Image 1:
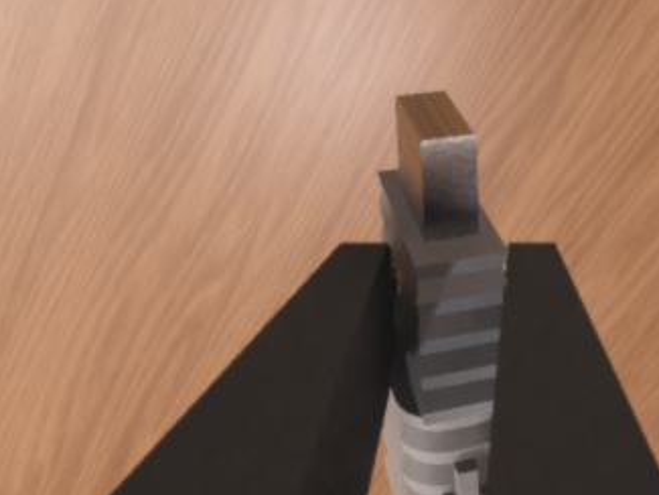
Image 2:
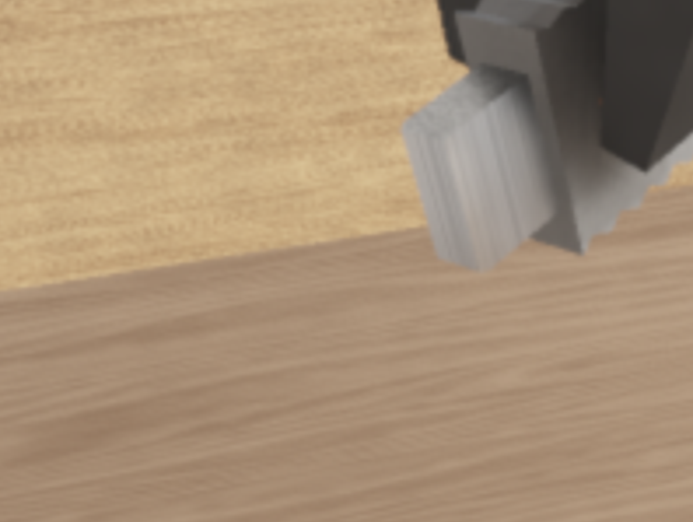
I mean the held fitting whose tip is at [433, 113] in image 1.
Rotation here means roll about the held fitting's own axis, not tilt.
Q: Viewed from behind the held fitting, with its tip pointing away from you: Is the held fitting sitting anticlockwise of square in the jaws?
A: no
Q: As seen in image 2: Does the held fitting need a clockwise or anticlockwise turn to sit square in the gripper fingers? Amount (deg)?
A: clockwise, 18.2 degrees
